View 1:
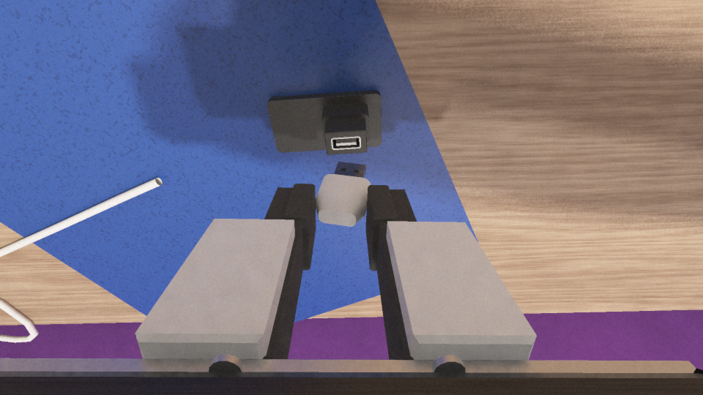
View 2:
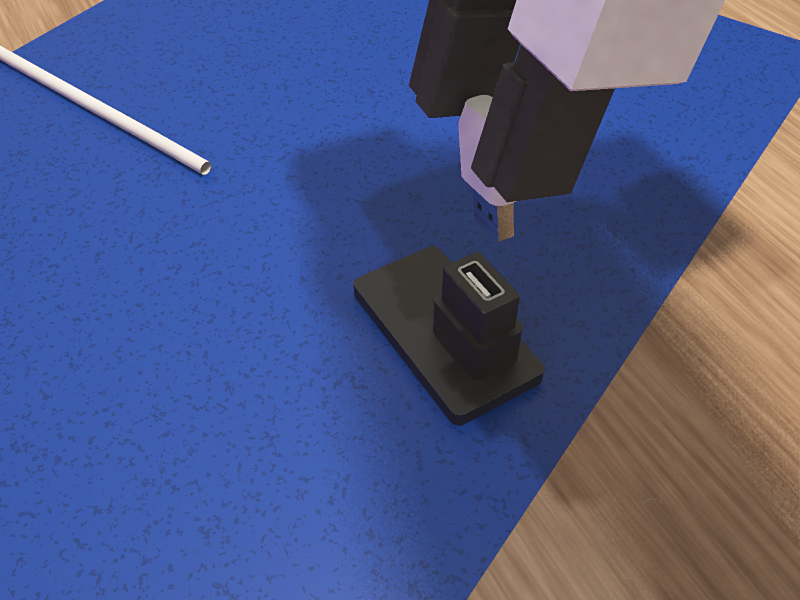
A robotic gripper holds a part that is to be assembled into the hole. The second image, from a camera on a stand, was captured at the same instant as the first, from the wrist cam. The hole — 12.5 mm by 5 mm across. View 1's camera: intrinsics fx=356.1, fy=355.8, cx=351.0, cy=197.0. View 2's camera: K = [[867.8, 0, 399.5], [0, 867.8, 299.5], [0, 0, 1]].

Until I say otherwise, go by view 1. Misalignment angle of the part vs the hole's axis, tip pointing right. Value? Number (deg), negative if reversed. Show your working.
Tip at (352, 167)
30 mm back along its center line: (338, 214)
If it were straight, that would be at (353, 213)
The difference has a component of 15.2 px left
At about 2.79 px/mm, that's 15.2 / 2.79 = 5.4 mm
Its tail end leans asin(5.4 / 30) = 10° that way, so its tip points right
Final answer: +10
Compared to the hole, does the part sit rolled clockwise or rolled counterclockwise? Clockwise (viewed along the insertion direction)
clockwise
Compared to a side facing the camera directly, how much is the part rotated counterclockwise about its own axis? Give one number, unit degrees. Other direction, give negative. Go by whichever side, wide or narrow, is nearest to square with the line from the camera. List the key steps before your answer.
Across its tip, its midline runs from (338, 165) to (366, 168)
Square to the camera, that would run from (338, 163) to (365, 171)
So it's rolled about 12° counterclockwise
Final answer: +12
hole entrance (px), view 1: (346, 143)
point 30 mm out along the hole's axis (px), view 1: (346, 180)
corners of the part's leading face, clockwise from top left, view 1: (338, 161), (366, 164), (365, 173), (338, 169)
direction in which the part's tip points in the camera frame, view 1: [0.17, -0.63, 0.76]
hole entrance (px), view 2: (481, 280)
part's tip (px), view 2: (493, 227)
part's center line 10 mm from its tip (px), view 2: (492, 193)
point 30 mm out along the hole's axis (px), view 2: (489, 195)
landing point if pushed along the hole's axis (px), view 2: (487, 285)
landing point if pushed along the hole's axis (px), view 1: (351, 142)
